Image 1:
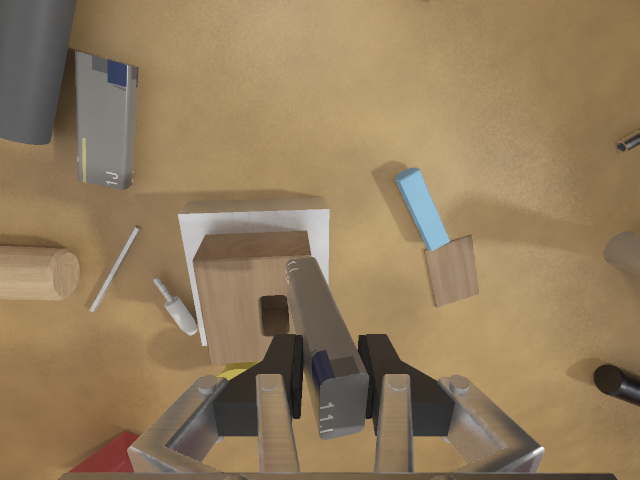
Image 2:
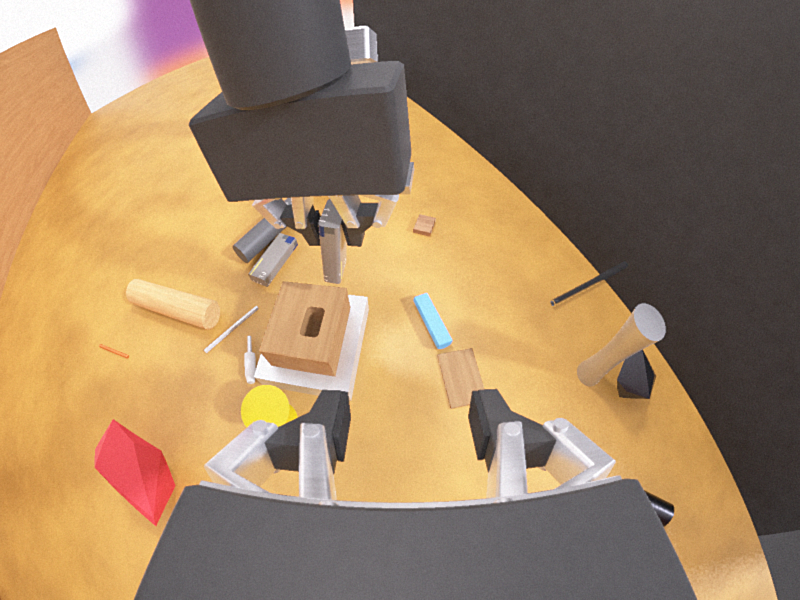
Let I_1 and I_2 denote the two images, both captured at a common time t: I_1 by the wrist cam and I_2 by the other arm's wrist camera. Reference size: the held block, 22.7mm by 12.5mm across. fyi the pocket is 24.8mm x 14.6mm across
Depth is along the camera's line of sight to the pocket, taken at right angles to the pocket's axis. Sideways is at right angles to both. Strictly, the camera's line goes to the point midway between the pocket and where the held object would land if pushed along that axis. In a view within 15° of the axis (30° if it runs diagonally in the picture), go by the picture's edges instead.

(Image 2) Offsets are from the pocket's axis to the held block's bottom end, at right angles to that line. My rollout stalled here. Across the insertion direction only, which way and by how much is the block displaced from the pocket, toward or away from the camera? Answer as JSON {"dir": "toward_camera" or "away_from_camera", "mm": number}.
{"dir": "away_from_camera", "mm": 22}
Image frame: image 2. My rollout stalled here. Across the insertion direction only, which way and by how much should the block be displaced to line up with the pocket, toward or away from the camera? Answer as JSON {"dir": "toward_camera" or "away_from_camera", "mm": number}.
{"dir": "toward_camera", "mm": 22}
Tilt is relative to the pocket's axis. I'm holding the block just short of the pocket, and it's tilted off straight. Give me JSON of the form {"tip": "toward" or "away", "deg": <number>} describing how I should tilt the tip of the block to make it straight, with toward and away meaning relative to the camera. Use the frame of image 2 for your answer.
{"tip": "toward", "deg": 5}
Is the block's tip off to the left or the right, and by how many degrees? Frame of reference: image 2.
The left, 5°
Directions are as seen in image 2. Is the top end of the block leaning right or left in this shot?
Right.
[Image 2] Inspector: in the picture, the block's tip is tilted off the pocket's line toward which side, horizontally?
Left
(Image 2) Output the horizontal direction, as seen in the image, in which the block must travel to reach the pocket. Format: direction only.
left
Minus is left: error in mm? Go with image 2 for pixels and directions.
27 mm
